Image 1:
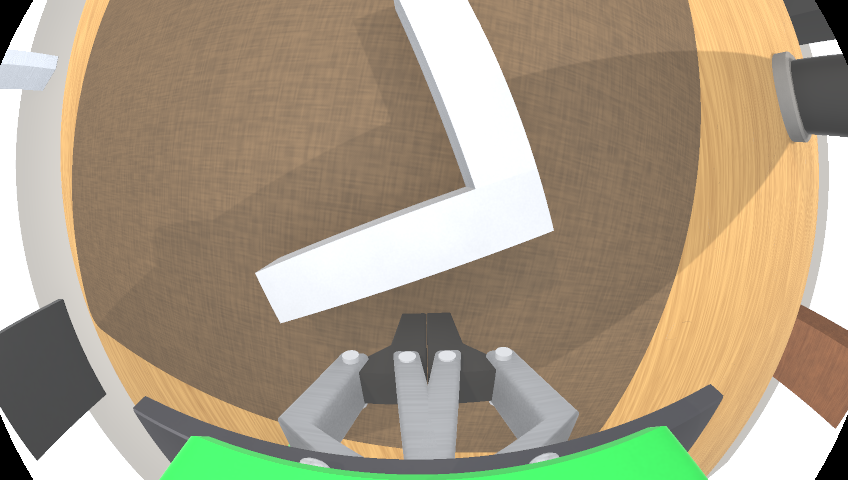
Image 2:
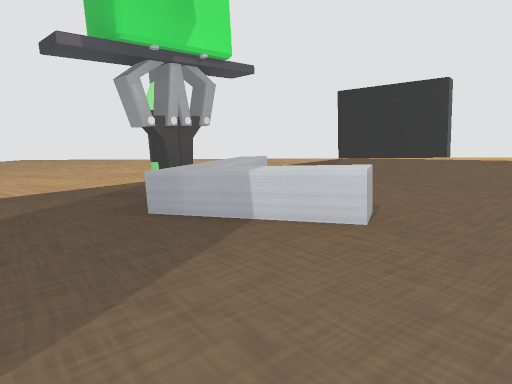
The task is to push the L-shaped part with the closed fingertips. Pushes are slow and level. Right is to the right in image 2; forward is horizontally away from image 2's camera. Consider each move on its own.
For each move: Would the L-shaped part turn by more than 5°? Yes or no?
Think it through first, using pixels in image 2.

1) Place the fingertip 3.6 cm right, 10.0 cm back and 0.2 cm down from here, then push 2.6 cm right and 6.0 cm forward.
Center of mass: (238, 183)
Path: (213, 200) to (277, 177)
Looking along the push, its line passes 2.0 cm right of the center of mass.
Pushing on the right turns it counterclockwise.
Answer: Yes

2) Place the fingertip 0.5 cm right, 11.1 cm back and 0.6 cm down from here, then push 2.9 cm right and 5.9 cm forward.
Center of mass: (238, 183)
Path: (115, 222) to (222, 190)
Looking along the push, its line passes 0.1 cm left of the center of mass.
That leaves almost no lever to turn it.
Answer: No

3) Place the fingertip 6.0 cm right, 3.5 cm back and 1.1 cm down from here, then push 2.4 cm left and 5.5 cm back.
Center of mass: (238, 183)
Path: (274, 192) to (219, 217)
Looking along the push, its line passes 1.6 cm left of the center of mass.
Pushing on the left turns it clockwise.
Answer: Yes

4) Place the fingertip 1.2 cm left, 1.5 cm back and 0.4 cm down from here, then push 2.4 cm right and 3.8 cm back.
Center of mass: (238, 183)
Path: (151, 181) to (177, 188)
Looking along the push, its line passes 3.3 cm right of the center of mass.
Pushing on the right turns it counterclockwise.
Answer: Yes

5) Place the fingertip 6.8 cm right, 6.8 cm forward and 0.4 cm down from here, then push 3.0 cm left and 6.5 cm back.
Center of mass: (238, 183)
Path: (277, 164) to (236, 174)
Looking along the push, its line passes 2.0 cm right of the center of mass.
Pushing on the right turns it counterclockwise.
Answer: Yes
